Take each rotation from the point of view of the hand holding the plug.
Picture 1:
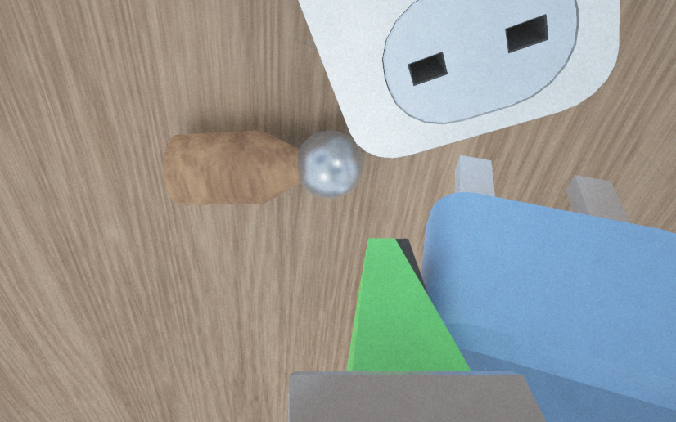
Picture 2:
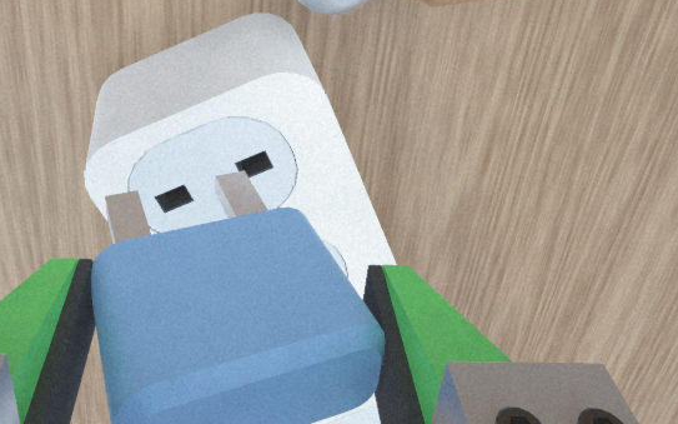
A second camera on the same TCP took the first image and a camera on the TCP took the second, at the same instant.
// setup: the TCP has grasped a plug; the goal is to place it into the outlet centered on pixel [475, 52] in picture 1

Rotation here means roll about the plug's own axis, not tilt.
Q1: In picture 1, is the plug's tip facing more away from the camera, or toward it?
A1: Away
